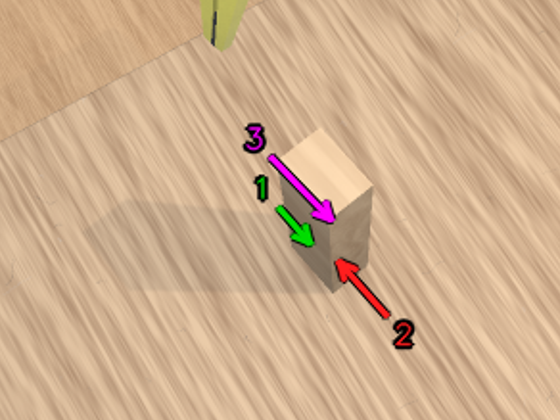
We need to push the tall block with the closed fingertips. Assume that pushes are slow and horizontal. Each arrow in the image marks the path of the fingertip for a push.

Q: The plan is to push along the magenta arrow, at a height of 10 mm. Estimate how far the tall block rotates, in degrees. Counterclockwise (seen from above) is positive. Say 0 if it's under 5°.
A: -19
